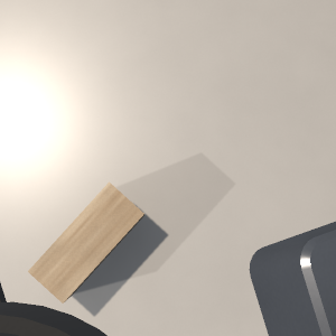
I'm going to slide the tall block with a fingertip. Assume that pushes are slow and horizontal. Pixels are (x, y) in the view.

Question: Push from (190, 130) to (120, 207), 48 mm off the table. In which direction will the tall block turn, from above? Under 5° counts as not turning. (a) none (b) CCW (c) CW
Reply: a
